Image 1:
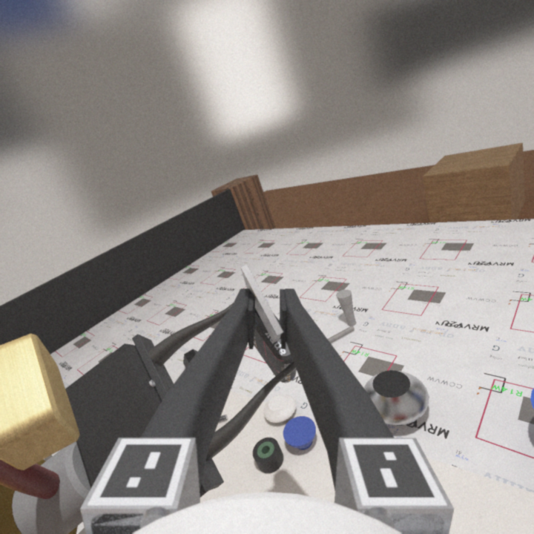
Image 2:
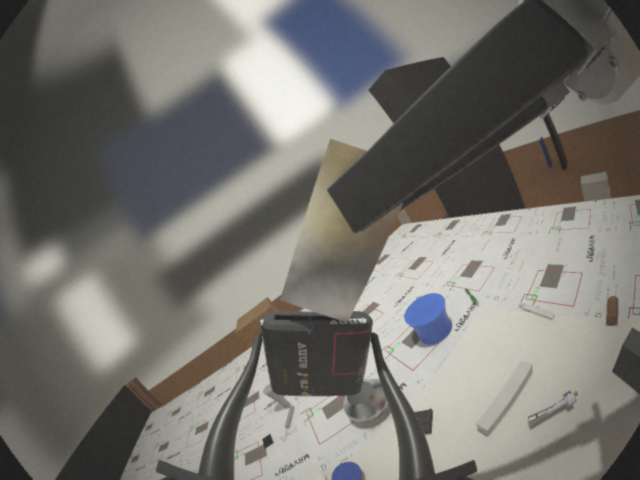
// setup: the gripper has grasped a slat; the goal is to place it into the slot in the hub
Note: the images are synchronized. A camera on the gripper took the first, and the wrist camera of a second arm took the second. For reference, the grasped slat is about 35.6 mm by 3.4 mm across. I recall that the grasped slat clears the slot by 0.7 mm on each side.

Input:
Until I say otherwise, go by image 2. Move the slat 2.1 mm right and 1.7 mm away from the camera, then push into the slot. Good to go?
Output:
No. That move goes the wrong way. Tilt the slat's tail end 17° left and 9° away from the camera, pivoting on its tip. Turn it 7° counterclockwise, as seen from its tail end. Shift the slat 2.1 mm left and 1.7 mm away from the camera. Then push it straight in.
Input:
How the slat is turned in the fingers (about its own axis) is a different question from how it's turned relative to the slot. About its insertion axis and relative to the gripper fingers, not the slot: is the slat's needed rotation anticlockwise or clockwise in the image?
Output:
clockwise
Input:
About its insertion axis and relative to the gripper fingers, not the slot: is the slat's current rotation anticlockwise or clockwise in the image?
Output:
anticlockwise
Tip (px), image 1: [263, 317]
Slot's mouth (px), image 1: [264, 317]
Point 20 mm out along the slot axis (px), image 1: [262, 304]
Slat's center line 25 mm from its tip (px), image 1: [262, 313]
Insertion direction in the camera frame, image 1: [0.06, 0.56, 0.82]
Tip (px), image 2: [314, 309]
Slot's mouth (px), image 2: [310, 317]
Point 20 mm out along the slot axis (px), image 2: [309, 283]
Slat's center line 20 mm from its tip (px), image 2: [327, 278]
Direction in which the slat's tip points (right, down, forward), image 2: [-0.30, 0.88, 0.36]
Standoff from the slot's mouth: 5.8 mm
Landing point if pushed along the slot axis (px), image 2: [314, 319]
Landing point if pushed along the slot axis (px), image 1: [263, 321]
